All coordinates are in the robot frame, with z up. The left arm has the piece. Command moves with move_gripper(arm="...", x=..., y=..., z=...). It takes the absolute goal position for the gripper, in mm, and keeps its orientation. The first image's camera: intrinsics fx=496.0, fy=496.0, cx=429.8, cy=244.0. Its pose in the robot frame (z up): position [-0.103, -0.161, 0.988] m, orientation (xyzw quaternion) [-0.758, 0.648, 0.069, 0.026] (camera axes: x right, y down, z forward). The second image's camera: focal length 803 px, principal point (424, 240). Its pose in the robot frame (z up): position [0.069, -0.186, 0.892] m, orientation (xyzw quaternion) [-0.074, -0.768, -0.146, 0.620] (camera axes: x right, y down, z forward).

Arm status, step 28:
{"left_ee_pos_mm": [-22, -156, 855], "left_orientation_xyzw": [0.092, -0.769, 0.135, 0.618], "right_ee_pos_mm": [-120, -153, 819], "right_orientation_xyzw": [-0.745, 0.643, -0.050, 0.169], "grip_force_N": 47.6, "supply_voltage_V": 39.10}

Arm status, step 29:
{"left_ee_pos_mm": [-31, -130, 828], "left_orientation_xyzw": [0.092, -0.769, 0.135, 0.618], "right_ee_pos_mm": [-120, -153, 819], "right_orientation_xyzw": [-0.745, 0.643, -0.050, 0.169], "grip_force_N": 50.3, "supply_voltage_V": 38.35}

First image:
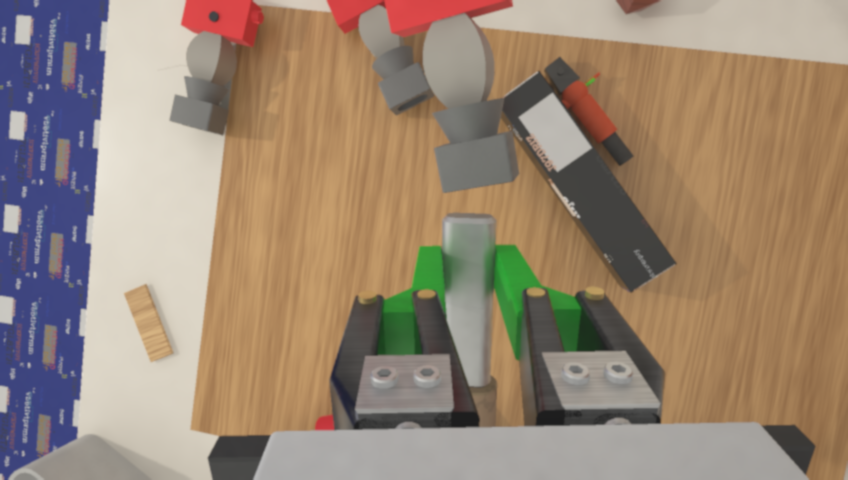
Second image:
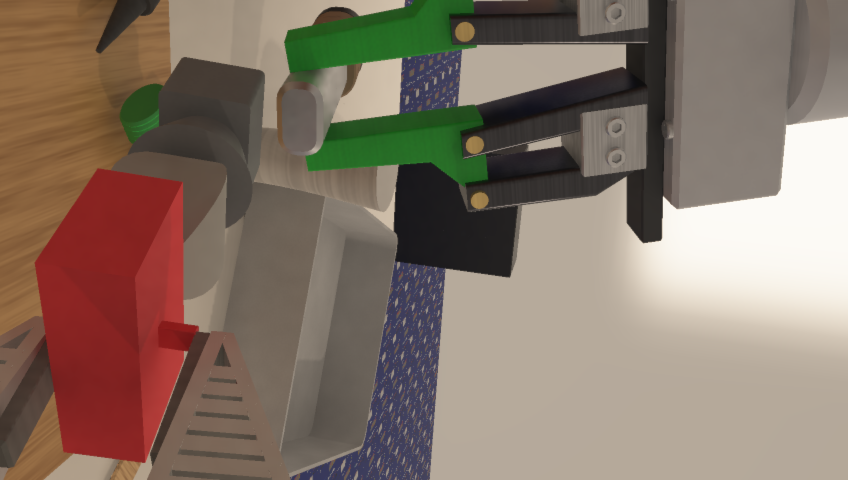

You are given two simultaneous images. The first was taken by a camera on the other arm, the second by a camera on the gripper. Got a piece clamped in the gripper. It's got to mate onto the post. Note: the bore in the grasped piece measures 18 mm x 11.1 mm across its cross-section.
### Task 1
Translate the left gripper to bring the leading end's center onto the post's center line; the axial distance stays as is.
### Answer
move_gripper(arm="left", x=-35, y=-127, z=843)
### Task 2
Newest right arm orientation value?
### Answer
[-0.745, 0.643, -0.050, 0.169]
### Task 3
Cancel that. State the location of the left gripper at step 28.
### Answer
[-22, -156, 855]
